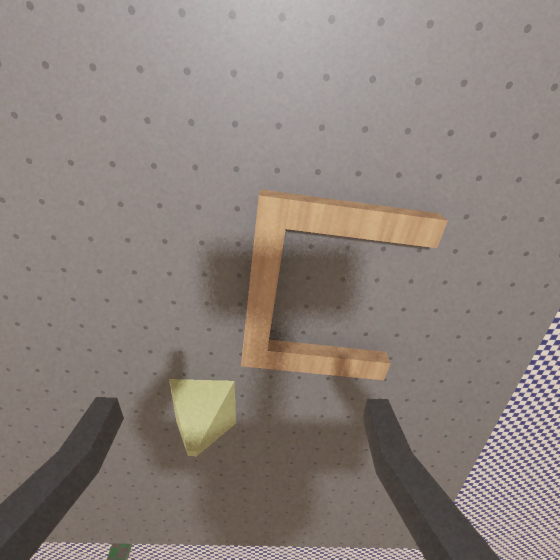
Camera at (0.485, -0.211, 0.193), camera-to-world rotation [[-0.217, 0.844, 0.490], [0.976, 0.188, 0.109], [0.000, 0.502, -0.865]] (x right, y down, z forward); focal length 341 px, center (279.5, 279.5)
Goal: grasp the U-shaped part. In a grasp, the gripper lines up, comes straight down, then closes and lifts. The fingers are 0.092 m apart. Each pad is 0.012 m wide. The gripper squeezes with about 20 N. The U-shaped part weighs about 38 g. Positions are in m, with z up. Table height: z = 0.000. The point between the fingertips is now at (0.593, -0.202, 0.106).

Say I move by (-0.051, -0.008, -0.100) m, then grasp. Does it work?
No

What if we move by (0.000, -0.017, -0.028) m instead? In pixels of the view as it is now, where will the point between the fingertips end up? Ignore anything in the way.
(211, 350)
